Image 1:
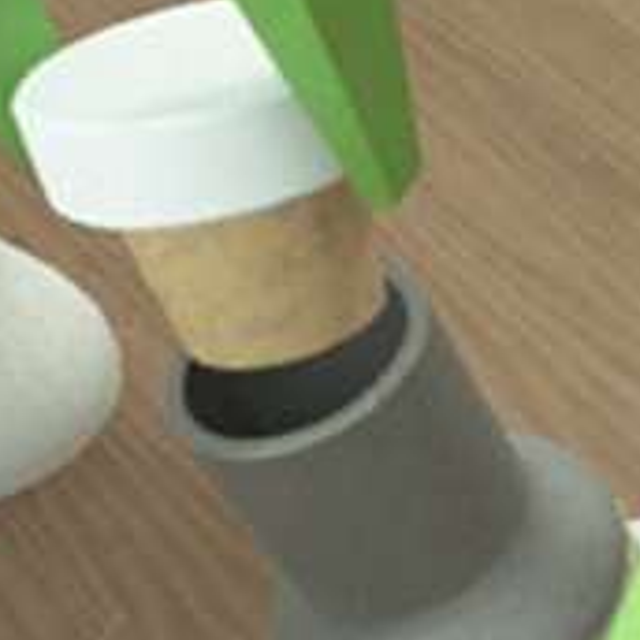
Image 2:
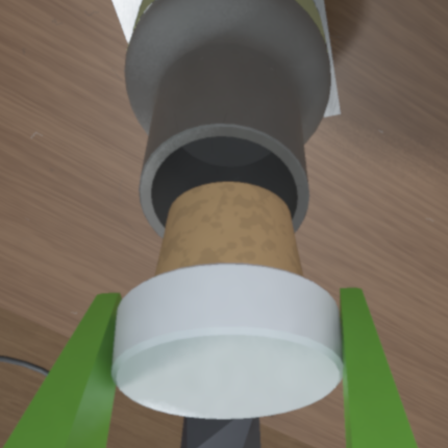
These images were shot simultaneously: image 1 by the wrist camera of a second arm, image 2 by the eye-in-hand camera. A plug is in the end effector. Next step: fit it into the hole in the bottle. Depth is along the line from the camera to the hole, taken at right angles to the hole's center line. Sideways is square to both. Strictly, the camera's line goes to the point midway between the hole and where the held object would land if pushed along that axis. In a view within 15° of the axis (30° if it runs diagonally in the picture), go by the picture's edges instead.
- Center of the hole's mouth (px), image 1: (295, 350)
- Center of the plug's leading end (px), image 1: (286, 316)
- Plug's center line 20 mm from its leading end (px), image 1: (242, 186)
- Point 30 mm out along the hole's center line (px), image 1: (189, 191)
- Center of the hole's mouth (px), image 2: (225, 199)
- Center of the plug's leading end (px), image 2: (229, 220)
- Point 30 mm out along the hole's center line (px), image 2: (221, 292)
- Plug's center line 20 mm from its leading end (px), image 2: (229, 298)
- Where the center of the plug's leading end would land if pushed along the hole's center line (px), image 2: (230, 209)
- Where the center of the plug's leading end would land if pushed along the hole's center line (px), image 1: (299, 335)
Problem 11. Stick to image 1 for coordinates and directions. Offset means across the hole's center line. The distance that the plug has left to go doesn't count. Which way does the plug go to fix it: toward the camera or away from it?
Toward the camera, 2.5 mm.
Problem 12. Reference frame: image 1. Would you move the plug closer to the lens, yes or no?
Yes
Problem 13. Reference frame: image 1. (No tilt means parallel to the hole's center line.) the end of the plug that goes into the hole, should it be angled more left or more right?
right
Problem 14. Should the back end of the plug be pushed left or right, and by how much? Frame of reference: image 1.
Left, 13°
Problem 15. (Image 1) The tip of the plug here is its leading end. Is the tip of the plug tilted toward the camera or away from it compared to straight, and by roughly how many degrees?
Toward the camera, 10°
